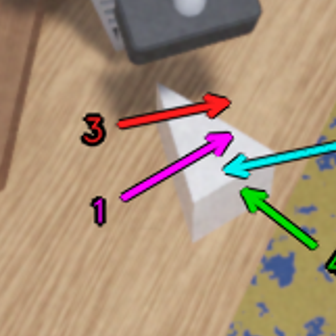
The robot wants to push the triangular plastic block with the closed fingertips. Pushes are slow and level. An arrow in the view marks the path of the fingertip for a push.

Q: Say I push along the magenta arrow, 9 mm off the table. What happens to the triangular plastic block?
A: It slides, and turns clockwise by about 50° (seen from above).

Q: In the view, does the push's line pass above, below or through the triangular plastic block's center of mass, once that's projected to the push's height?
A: Above it

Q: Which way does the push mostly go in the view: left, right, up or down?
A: right

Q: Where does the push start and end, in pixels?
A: From (124, 197) to (228, 136)
